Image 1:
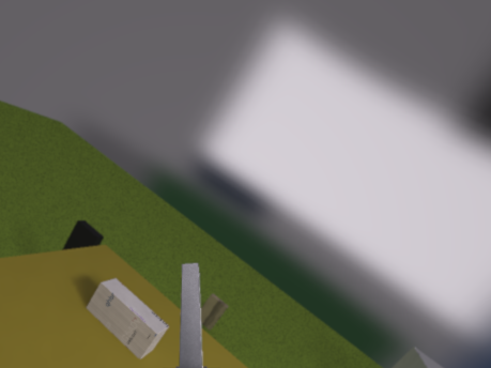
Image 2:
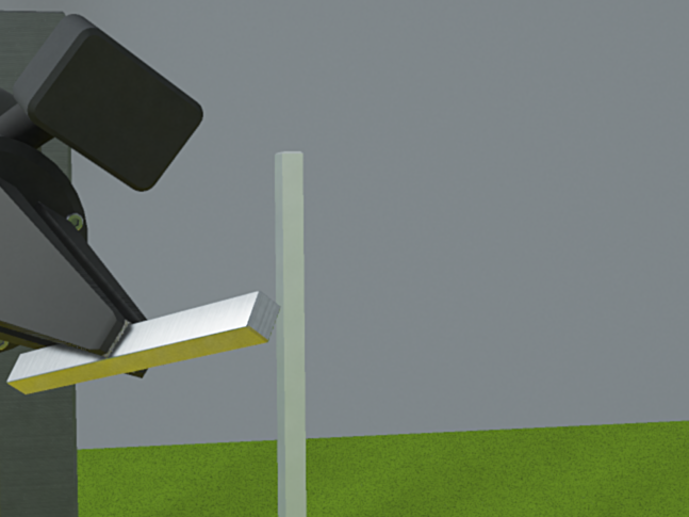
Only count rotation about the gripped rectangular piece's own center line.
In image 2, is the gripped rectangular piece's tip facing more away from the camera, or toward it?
Toward
